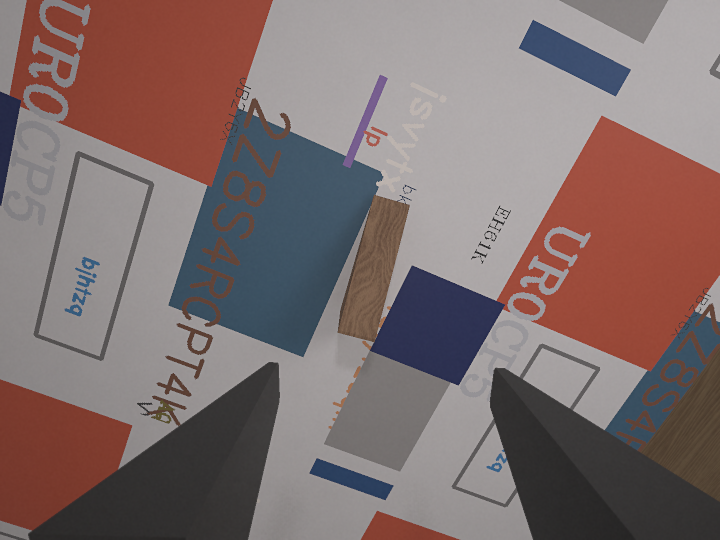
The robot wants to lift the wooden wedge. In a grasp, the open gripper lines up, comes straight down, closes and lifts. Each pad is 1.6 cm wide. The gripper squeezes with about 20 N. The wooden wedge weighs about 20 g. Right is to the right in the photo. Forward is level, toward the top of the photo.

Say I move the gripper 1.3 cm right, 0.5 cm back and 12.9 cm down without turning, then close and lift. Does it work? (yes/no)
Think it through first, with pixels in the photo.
Open fingertips: (336, 274) and (456, 277)
Their height above the table: 0.8 cm
Way in: clear.
The fingers overlap it by 1.9 cm from their tips.
Width at the pads: 2.1 cm
Once gripped, the pads press on it head-on.
Weight: about 20 g
Center of mass: (368, 281), 0.2 cm horizontally from the middle of where it's gripped
The pads can hold that.
Answer: yes

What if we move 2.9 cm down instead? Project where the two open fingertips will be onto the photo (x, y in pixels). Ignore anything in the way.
(290, 342) and (472, 346)

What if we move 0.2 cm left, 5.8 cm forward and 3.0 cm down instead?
(279, 201) and (478, 206)
